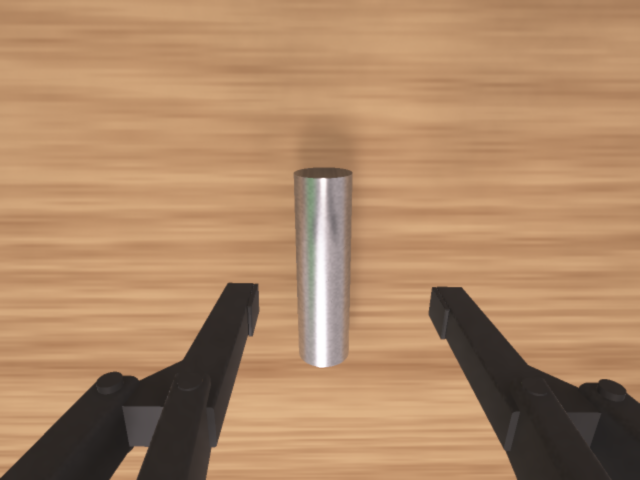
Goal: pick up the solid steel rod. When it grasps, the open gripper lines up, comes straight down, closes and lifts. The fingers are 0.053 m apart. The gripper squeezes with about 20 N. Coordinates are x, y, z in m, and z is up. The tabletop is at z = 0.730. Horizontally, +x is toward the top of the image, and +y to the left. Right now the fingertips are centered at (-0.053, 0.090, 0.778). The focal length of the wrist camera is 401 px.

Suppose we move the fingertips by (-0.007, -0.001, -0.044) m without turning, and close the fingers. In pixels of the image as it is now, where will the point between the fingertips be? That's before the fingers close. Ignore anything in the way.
(339, 262)

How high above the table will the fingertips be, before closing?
0.004 m

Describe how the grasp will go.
It's held firmly, and lifts cleanly.

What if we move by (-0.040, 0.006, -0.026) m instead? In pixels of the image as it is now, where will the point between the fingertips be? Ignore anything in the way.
(323, 355)

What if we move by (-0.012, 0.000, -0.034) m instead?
(338, 285)

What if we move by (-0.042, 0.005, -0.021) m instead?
(326, 367)

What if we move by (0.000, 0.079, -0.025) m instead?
(124, 267)
